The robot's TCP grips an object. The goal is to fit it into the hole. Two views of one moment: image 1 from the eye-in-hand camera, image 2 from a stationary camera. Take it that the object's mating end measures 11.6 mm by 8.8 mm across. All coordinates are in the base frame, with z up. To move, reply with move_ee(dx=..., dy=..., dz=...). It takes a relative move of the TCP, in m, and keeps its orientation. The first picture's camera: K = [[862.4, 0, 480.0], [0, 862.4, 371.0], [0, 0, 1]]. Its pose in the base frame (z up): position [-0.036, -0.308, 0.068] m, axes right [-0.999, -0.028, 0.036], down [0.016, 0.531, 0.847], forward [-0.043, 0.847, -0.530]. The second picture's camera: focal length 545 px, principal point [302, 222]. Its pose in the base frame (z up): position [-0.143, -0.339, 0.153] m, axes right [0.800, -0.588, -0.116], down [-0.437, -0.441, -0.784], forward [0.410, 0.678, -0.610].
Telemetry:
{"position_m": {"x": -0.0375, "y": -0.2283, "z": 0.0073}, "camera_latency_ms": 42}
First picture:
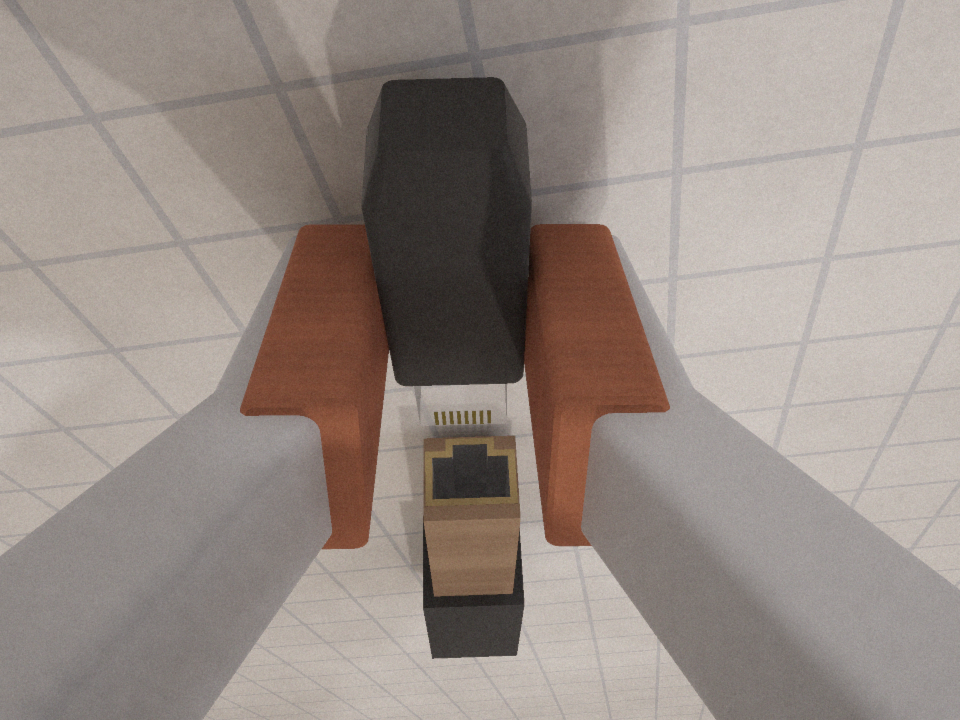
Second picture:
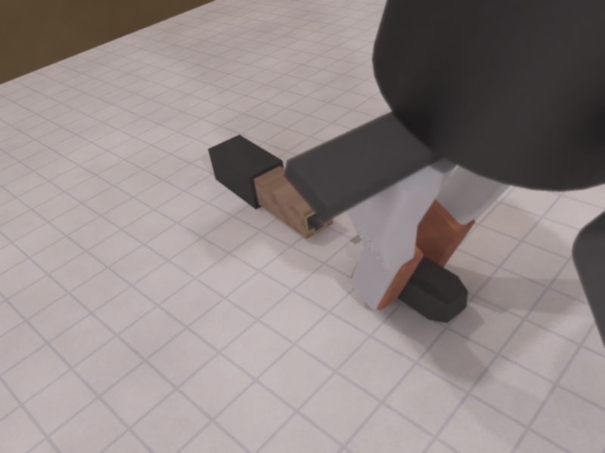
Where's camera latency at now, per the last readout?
42 ms

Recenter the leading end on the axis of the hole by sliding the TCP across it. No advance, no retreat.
move_ee(dx=-0.0008, dy=0.0000, dz=0.0000)
